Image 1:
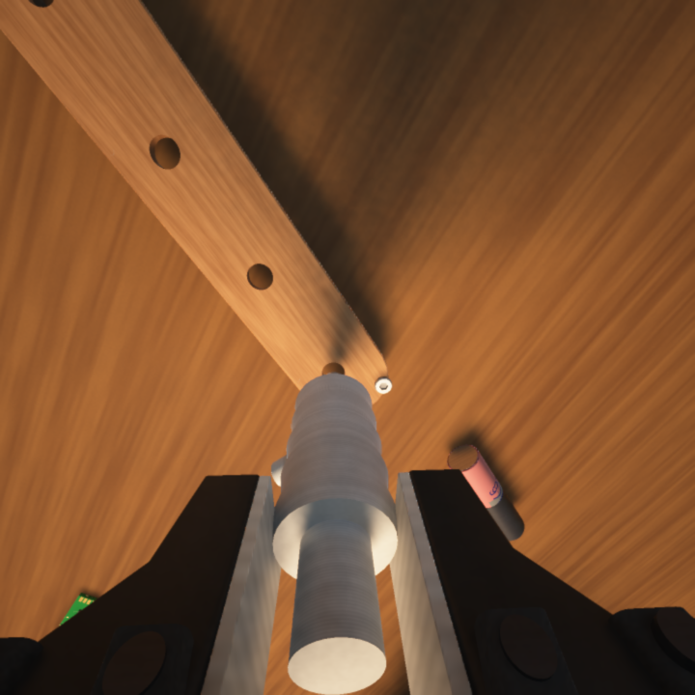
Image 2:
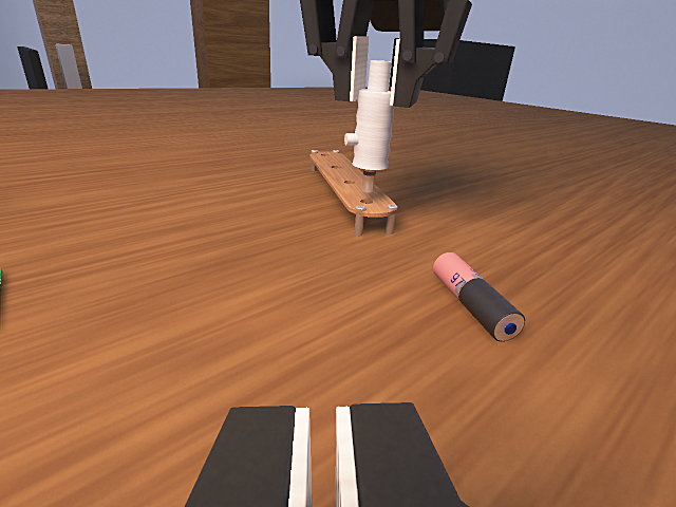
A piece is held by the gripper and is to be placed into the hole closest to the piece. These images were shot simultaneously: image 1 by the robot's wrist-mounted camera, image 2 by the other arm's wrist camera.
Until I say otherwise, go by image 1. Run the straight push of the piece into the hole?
Yes. It's lined up and straight, so slide it straight in.
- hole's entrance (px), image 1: (333, 373)
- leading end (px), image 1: (333, 382)
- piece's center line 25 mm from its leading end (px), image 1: (334, 427)
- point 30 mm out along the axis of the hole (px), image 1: (333, 423)
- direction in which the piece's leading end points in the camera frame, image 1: [-0.05, -0.36, 0.93]
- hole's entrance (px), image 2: (366, 201)
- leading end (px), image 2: (367, 190)
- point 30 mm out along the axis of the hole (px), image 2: (371, 152)
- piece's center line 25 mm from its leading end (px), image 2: (371, 149)
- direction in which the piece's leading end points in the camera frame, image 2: [-0.06, 0.88, 0.46]
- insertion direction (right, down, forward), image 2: [-0.06, 0.88, 0.46]
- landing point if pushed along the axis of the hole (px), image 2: (366, 201)
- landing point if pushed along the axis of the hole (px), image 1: (333, 372)
